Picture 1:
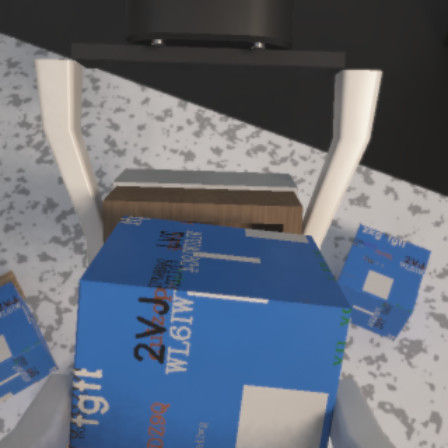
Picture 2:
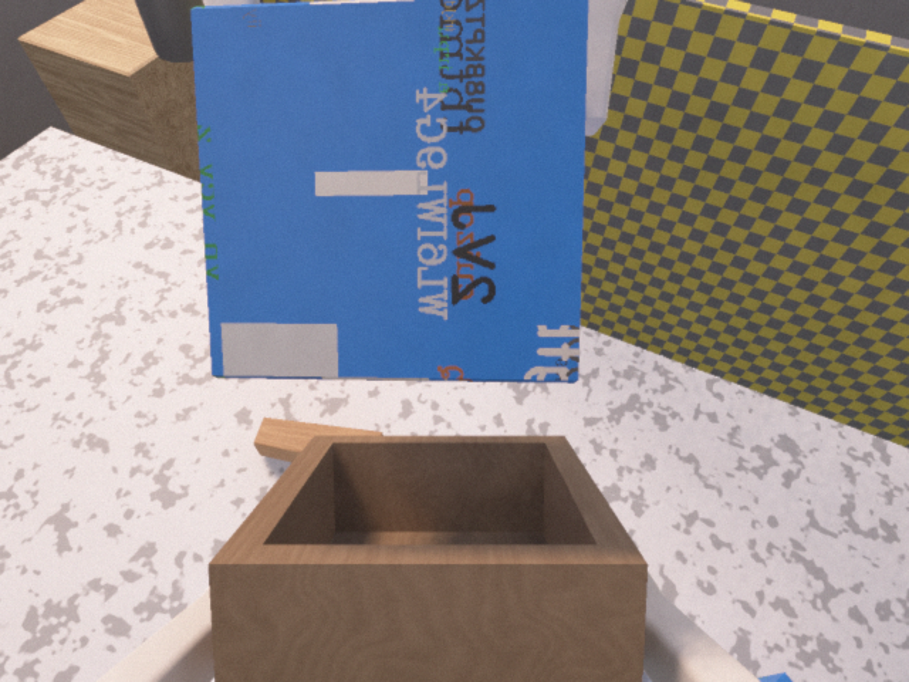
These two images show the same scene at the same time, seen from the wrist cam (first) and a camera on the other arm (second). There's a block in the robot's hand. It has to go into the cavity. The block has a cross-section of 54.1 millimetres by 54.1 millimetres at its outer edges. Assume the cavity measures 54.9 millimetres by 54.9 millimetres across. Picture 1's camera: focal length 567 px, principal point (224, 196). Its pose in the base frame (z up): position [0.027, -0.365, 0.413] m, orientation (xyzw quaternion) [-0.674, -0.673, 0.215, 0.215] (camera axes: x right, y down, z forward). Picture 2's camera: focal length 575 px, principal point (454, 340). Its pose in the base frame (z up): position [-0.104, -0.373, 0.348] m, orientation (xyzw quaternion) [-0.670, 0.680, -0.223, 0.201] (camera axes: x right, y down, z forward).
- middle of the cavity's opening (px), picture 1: (200, 297)
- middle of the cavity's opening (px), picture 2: (435, 482)
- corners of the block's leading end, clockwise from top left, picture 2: (217, 378), (324, 336), (545, 337), (574, 383)
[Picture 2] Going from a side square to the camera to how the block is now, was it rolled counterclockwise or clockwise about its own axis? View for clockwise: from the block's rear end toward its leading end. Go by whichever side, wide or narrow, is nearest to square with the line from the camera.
clockwise
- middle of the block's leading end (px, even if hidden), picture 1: (208, 312)
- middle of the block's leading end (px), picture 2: (417, 353)
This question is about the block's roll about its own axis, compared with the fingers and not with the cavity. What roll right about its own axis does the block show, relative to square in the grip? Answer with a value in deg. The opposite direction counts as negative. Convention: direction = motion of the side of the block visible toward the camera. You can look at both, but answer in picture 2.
-5
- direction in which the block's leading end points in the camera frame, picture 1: [0.00, -0.21, 0.98]
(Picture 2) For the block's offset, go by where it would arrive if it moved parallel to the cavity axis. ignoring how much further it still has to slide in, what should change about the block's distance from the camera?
make it farther
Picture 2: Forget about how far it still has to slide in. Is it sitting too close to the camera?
Yes
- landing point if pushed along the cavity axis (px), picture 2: (418, 495)
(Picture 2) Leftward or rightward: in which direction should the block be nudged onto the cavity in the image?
Rightward
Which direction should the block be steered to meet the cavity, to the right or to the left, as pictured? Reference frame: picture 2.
It should be steered to the right.
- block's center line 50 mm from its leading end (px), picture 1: (202, 410)
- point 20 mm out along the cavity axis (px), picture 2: (434, 389)
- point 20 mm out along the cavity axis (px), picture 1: (198, 322)
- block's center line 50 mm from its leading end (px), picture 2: (414, 80)
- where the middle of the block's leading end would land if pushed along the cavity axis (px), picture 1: (210, 278)
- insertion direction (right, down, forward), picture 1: [0.00, -0.21, 0.98]
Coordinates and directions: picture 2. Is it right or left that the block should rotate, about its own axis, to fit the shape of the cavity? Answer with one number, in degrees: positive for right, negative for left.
5
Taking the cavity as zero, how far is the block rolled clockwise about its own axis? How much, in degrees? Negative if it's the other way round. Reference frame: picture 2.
5
